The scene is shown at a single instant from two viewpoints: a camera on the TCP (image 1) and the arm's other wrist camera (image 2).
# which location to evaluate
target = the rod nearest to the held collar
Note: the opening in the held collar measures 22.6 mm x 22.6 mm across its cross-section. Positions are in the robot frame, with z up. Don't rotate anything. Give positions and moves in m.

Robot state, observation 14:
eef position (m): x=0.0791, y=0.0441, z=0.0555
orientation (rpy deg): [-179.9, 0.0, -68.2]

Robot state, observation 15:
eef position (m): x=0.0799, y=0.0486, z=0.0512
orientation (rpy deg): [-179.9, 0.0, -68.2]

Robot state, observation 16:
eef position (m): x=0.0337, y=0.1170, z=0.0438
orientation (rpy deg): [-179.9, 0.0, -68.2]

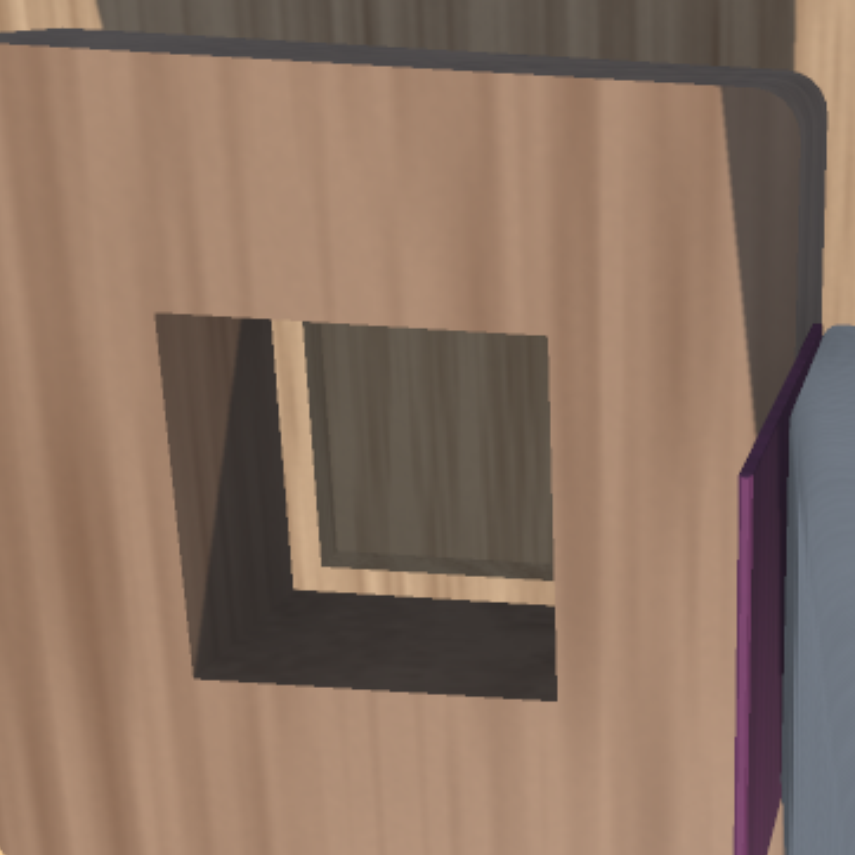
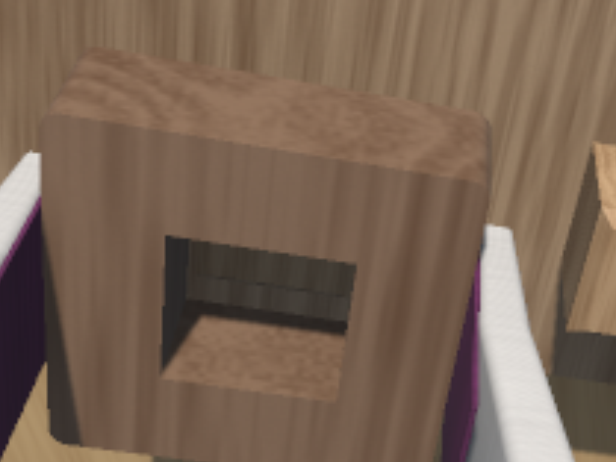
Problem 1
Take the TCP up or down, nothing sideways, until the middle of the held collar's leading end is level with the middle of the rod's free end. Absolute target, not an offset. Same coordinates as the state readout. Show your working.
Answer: Now at x=0.0337, y=0.1170, z=0.0438
Move by x=0.0000, y=0.0000, z=-0.0031
x: 0.0337 + 0.0000 = 0.0337
y: 0.1170 + 0.0000 = 0.1170
z: 0.0438 - 0.0031 = 0.0407
Final answer: x=0.0337, y=0.1170, z=0.0407
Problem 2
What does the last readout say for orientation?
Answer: [-179.9, 0.0, -68.2]
